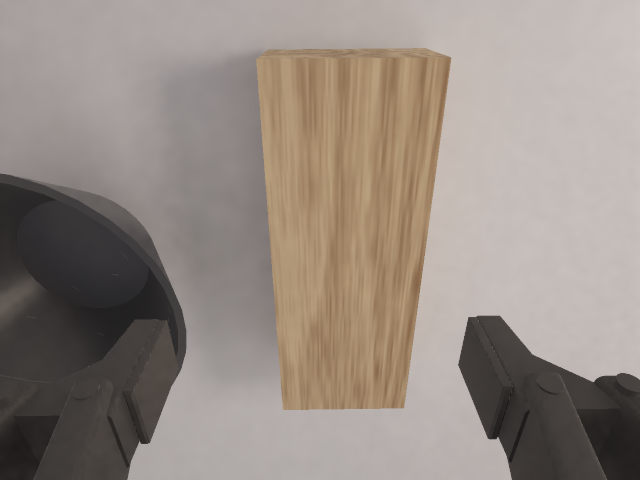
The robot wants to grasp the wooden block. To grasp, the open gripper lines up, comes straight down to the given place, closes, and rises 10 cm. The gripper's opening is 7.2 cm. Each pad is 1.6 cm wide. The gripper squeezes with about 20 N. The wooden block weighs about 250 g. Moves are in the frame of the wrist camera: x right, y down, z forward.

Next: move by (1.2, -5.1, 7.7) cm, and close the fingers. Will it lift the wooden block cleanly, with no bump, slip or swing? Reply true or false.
true

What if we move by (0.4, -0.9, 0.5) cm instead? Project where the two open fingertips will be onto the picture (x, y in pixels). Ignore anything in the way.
(196, 303) and (470, 300)
